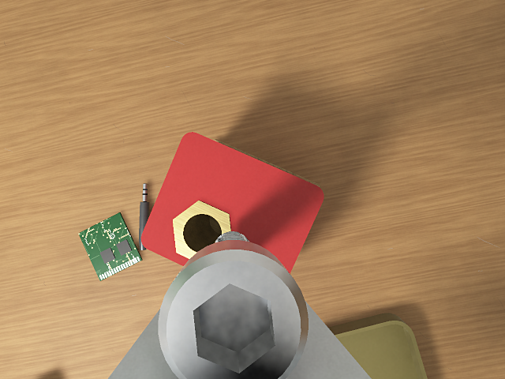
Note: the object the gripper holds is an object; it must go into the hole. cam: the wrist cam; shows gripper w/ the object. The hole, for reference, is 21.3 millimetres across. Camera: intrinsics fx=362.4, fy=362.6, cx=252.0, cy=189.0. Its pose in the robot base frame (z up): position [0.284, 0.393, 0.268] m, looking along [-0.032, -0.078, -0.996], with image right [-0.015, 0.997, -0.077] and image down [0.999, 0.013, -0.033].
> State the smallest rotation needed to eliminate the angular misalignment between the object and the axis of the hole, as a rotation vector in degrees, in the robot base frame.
[10, 4, -1]
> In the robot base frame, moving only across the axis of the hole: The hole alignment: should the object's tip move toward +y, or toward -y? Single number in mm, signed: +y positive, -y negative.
-18
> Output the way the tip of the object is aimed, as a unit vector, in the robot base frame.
[0.00, -0.14, -0.99]
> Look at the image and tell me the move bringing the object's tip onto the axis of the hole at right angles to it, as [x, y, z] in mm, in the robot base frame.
[-6.5, -18.0, -0.1]
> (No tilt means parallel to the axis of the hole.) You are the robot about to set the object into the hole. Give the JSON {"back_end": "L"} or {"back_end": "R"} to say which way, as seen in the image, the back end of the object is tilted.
{"back_end": "R"}
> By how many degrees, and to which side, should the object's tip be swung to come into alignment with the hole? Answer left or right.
10 degrees, right
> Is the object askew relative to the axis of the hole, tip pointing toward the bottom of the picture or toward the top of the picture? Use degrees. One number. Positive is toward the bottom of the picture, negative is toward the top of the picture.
4
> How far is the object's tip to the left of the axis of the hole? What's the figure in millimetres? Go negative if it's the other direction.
-18
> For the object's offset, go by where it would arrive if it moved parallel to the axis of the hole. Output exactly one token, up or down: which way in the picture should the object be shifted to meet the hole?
up
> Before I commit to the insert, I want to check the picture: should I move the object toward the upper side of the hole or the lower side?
Move it toward the upper side in the picture.
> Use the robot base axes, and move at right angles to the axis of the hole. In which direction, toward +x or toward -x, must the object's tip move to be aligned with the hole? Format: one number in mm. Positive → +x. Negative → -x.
-6
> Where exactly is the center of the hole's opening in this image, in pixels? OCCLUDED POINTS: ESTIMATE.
(202, 233)
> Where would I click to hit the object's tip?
(232, 250)
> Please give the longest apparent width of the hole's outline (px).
40 px
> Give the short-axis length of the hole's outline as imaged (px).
38 px
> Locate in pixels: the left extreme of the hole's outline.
(183, 233)
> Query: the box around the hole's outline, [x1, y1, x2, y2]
[183, 213, 221, 253]
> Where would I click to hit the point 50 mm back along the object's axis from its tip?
(232, 270)
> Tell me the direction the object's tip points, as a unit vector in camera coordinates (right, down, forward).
[-0.06, 0.03, 1.00]
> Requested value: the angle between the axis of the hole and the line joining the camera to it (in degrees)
17°
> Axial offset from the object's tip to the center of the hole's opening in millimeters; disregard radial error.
11 mm
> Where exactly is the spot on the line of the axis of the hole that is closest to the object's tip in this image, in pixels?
(197, 237)
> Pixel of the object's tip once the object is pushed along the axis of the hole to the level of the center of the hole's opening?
(235, 246)
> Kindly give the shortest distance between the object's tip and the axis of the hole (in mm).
19 mm
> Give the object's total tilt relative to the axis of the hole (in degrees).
10°
